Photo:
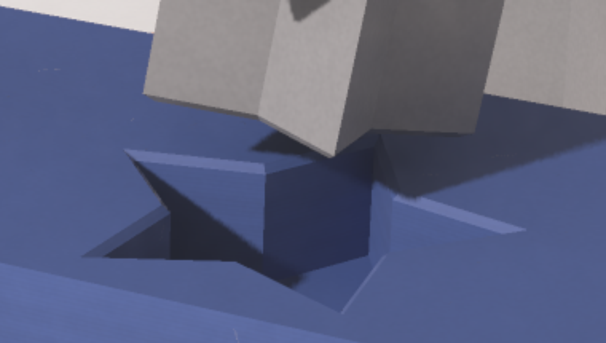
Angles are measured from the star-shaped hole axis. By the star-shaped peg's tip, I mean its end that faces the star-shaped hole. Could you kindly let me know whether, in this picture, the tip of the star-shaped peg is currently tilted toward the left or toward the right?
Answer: The tip is tilted toward the left.

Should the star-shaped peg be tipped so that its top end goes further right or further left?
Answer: left

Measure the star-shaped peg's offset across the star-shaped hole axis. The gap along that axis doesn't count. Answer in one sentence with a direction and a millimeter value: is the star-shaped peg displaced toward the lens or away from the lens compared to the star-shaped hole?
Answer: It is displaced 18.5 mm away from the lens.

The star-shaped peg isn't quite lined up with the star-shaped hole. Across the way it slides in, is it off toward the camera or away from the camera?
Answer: away

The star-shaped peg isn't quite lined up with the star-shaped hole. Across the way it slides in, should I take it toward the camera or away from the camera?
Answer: toward

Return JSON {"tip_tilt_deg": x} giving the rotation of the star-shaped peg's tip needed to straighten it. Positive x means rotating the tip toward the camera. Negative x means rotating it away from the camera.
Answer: {"tip_tilt_deg": -5}

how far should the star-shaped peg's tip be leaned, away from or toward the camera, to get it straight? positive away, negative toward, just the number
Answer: +5°
